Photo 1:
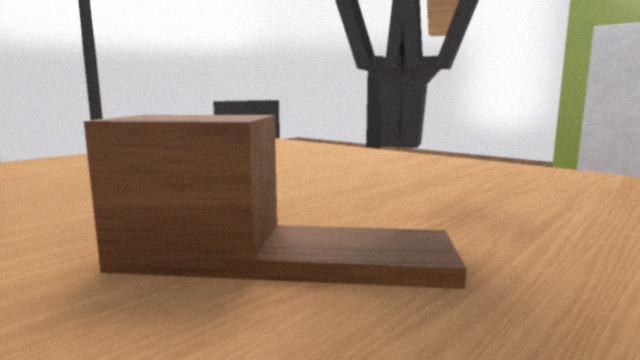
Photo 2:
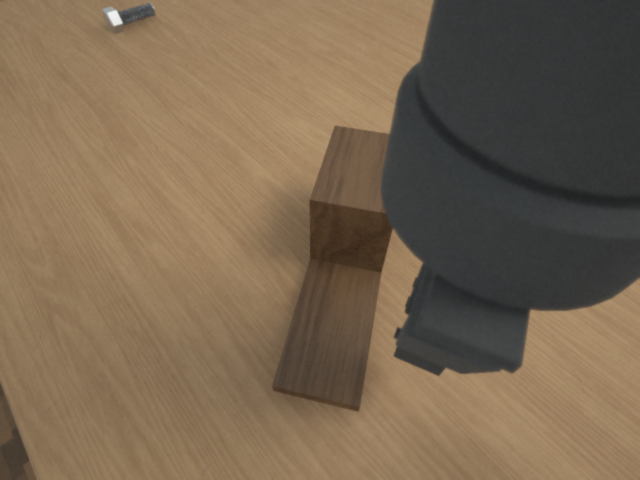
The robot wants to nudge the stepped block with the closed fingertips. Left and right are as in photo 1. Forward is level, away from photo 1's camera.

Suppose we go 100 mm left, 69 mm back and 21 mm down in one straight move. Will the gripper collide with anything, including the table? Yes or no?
Yes
